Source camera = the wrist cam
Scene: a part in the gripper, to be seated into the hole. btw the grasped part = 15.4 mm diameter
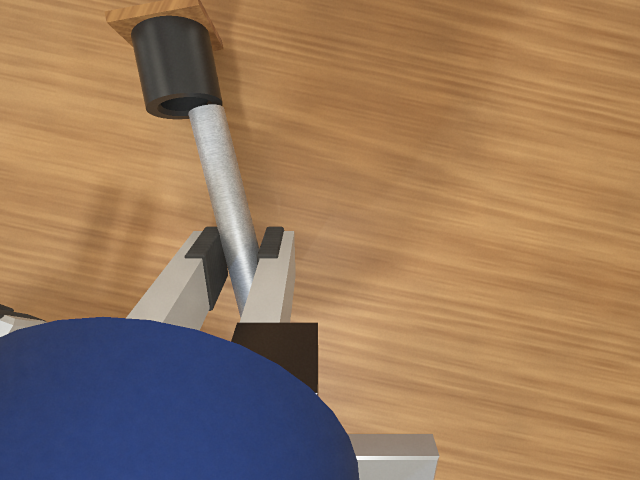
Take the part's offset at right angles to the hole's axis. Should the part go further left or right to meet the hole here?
left
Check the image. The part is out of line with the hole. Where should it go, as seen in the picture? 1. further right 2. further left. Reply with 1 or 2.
2
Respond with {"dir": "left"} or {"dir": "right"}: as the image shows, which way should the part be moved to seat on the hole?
{"dir": "left"}
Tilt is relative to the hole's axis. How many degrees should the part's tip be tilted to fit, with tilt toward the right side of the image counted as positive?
3°
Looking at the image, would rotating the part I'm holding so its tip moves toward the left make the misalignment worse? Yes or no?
Yes
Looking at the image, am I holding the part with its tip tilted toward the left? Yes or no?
Yes
